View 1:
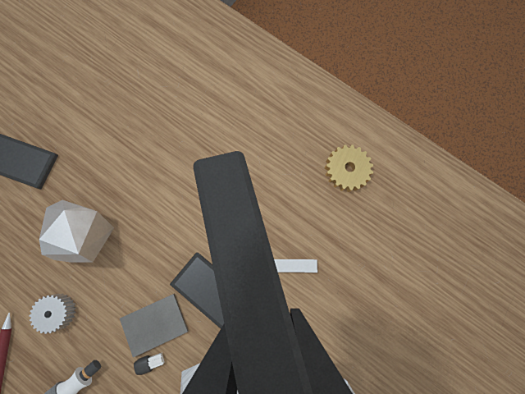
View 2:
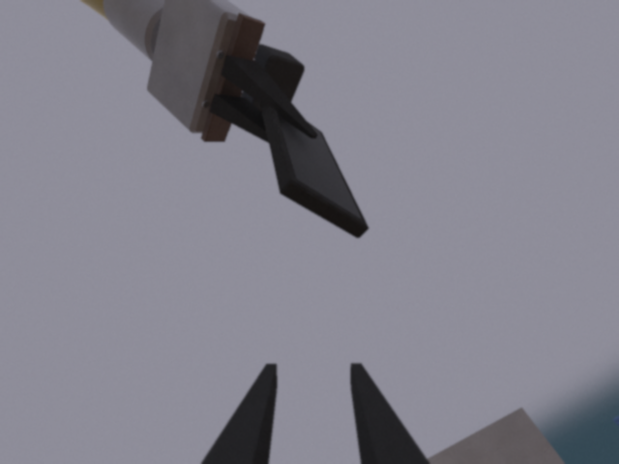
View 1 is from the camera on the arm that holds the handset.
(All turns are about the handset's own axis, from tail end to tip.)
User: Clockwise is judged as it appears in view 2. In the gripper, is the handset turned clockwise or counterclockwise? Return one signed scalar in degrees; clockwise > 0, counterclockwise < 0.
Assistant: +15
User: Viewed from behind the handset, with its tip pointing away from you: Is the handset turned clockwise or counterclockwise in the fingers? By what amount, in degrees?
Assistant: 15° counterclockwise
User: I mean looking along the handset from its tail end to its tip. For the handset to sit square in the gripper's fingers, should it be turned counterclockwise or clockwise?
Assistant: clockwise
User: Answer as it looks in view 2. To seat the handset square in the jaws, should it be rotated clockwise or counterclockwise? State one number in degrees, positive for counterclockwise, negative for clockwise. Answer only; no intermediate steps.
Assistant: +15
